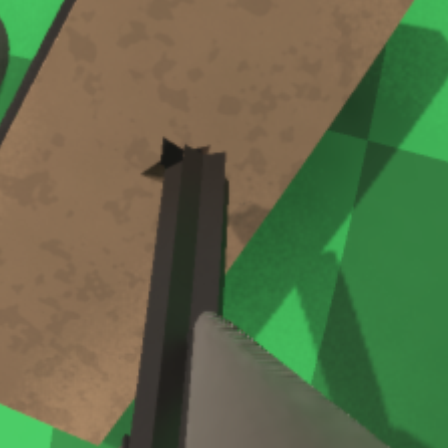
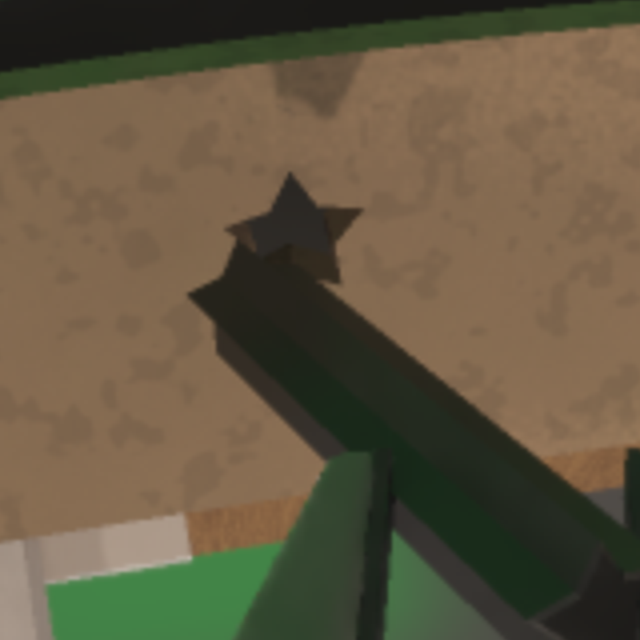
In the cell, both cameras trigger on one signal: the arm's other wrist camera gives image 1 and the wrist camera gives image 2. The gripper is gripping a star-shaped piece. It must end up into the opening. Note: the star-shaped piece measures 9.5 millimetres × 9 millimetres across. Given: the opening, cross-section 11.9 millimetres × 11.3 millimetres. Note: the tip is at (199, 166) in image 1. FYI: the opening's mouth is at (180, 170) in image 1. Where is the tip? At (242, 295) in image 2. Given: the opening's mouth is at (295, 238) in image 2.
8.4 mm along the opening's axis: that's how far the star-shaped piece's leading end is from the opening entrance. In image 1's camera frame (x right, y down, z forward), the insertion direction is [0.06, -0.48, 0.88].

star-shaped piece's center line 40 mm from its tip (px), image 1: (177, 411)
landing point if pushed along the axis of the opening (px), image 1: (198, 142)
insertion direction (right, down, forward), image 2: [-0.25, -0.57, 0.78]
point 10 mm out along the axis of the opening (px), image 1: (180, 201)

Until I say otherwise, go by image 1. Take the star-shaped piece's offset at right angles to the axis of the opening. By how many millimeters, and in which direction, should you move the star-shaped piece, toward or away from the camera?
4.7 mm away from the camera

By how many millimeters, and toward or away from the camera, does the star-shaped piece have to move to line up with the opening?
4.7 mm away from the camera.
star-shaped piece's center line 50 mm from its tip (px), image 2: (590, 606)
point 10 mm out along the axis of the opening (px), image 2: (314, 294)

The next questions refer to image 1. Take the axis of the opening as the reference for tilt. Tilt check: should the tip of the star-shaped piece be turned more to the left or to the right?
left

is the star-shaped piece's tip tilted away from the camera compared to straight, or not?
no

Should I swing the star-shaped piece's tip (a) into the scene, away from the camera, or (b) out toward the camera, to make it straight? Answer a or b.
a
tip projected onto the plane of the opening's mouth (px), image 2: (230, 247)
